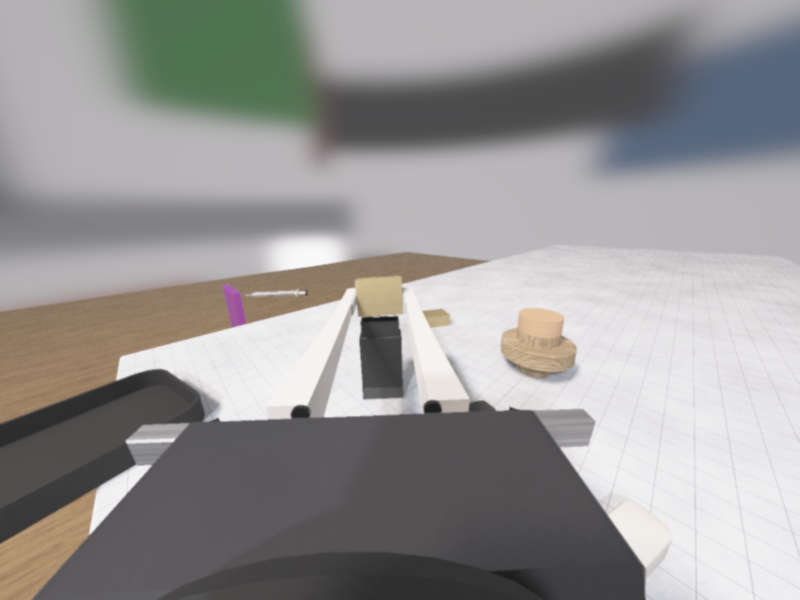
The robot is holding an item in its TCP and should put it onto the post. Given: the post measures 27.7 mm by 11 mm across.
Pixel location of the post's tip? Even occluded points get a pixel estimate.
(379, 318)
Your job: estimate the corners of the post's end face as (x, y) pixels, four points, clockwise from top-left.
(361, 316), (398, 315), (399, 321), (360, 322)
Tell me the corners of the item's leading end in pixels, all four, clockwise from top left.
(360, 312), (402, 309), (403, 314), (357, 317)
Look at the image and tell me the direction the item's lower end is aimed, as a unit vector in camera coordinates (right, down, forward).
[0.06, 0.98, 0.17]
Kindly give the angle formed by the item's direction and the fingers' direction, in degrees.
100 deg
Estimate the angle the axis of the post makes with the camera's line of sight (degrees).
68 deg
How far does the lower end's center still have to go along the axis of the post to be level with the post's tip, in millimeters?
5 mm
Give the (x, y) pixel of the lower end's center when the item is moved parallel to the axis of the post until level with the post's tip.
(381, 319)
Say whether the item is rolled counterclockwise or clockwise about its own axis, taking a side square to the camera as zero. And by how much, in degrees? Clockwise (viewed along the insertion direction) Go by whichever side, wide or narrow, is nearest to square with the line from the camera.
Clockwise, 3 deg
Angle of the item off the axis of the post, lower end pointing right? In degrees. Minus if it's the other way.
1
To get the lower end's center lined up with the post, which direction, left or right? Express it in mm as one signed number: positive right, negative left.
-1
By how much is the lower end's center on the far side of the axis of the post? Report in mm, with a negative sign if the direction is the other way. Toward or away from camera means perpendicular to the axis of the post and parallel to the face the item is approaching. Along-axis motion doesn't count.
-2
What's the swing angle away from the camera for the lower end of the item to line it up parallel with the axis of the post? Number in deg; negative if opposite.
7
